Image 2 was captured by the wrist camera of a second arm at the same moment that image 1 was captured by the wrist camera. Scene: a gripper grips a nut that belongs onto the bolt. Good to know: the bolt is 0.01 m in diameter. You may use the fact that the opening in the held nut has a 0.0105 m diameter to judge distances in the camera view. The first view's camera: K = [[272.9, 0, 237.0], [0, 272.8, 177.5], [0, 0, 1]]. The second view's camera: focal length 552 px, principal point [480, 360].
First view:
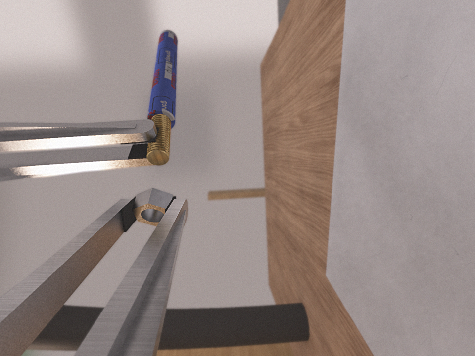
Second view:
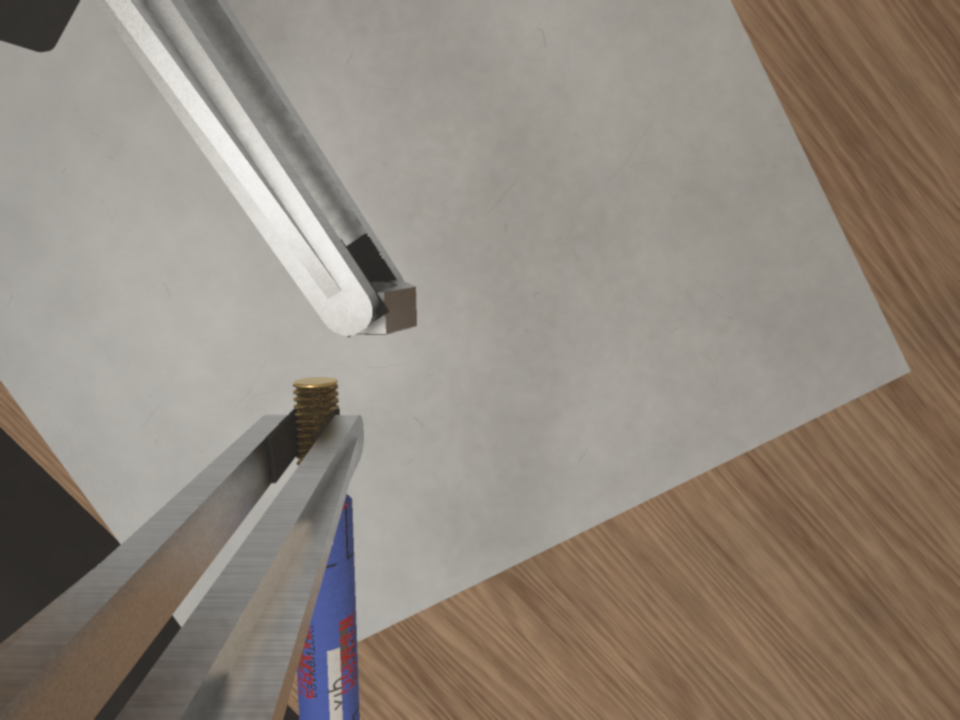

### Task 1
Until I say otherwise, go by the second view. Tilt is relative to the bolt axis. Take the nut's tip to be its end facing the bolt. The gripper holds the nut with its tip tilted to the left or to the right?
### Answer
The tip is tilted to the right.

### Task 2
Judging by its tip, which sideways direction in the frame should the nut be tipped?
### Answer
Left

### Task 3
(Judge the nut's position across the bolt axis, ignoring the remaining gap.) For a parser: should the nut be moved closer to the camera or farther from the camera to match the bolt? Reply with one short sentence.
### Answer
It should be moved farther from the camera.

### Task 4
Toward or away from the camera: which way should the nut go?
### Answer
Away from the camera

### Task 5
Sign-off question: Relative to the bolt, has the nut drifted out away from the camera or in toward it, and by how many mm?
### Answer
In toward the camera, 7.0 mm

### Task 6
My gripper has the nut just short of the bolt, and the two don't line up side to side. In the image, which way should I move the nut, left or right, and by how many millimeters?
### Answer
Left, 12.5 mm

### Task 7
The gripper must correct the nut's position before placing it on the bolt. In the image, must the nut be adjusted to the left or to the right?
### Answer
To the left

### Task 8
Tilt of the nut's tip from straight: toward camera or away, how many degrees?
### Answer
Away, 8°

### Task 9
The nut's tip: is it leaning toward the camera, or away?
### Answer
away
